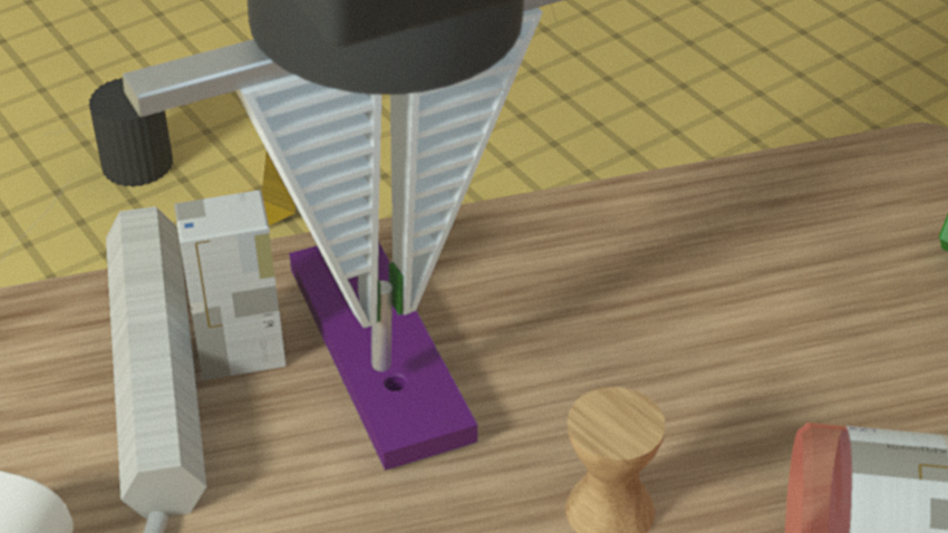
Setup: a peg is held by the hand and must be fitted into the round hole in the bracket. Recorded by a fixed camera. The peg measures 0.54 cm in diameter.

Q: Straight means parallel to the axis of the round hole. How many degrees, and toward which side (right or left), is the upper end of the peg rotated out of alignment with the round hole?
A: 3° to the right
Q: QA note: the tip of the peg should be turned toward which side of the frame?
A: Right
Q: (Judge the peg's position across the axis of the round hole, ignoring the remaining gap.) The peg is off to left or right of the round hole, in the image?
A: Left
